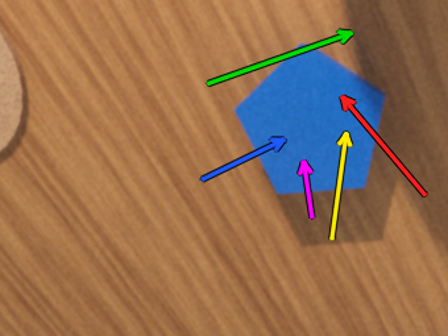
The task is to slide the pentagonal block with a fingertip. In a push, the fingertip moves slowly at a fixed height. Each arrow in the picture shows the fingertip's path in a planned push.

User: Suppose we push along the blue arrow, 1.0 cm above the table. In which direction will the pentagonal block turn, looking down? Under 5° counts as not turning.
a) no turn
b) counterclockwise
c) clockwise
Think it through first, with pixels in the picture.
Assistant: The push goes from [202, 179] to [283, 139].
In the picture, it goes mostly right.
The center of mass is at [316, 125].
The push's line passes through the center of mass.
Pushing right, through the center of mass, slides it with almost no turn.
Answer: a
